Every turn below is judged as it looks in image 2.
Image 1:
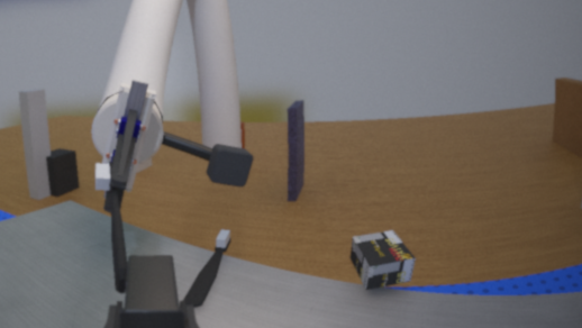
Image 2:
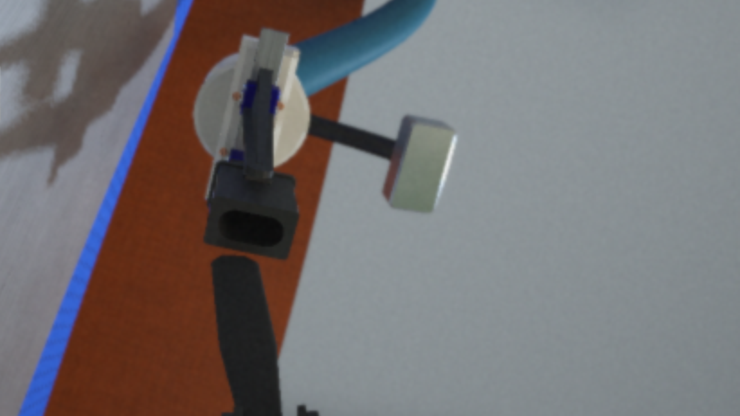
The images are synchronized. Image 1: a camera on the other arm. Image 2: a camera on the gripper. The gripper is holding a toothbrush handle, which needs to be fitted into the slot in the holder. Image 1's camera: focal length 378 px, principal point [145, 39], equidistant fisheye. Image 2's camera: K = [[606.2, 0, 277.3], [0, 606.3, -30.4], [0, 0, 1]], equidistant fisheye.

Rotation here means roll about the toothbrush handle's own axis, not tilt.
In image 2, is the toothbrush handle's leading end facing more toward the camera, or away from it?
away
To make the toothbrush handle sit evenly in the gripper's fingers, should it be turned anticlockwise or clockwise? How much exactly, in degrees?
anticlockwise, 8.8°
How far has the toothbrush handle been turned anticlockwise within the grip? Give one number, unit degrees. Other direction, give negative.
-8.8
